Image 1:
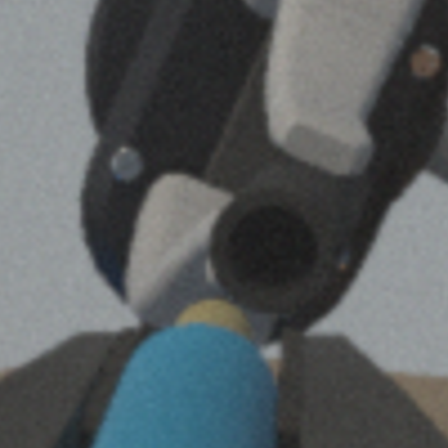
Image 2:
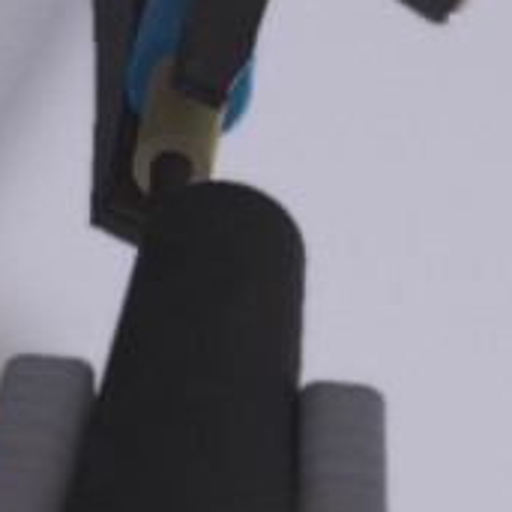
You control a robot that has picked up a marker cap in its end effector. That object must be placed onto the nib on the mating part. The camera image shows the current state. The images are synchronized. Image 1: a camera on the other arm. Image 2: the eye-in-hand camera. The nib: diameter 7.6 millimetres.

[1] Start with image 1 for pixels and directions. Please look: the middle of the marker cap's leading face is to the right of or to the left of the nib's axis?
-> right
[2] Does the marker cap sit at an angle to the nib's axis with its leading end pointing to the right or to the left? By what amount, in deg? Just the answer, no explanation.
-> left, 6°
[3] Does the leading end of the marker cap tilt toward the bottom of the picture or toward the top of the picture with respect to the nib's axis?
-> up
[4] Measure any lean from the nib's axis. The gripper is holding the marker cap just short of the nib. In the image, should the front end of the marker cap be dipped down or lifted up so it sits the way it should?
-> down
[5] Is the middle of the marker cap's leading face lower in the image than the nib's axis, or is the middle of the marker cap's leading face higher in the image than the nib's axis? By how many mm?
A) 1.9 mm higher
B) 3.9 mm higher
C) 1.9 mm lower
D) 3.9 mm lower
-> B
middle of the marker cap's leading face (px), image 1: (272, 250)
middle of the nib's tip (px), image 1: (220, 307)
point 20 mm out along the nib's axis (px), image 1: (232, 257)
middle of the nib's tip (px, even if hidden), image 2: (159, 233)
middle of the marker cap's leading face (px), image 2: (223, 256)
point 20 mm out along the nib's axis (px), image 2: (128, 387)
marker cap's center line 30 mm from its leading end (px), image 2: (186, 489)
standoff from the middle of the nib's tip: 6.3 mm
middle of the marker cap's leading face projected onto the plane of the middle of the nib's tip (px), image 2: (229, 212)
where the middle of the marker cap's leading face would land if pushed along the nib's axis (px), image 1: (270, 266)
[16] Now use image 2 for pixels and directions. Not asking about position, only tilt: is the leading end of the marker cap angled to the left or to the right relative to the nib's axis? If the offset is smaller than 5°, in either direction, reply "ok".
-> ok
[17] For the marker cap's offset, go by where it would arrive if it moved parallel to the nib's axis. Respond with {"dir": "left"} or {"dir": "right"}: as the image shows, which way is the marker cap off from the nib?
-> {"dir": "right"}
